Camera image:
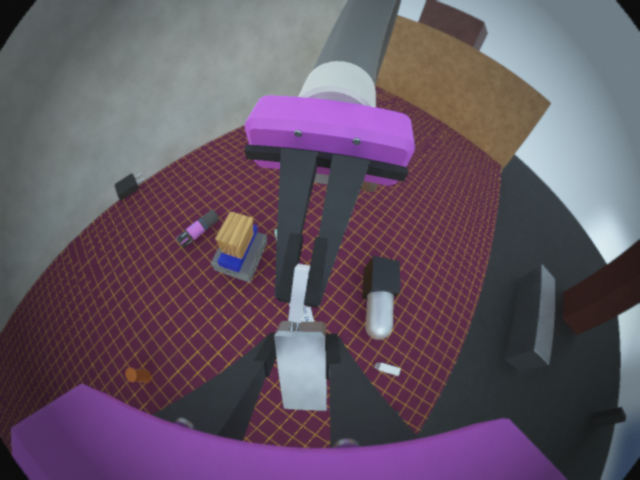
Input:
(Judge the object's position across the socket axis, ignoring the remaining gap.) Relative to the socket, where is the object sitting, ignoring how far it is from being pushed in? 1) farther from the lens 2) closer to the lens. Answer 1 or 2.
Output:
2
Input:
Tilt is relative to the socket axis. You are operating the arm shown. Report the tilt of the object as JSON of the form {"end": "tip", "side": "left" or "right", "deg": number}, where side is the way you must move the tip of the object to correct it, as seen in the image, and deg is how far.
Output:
{"end": "tip", "side": "right", "deg": 9}
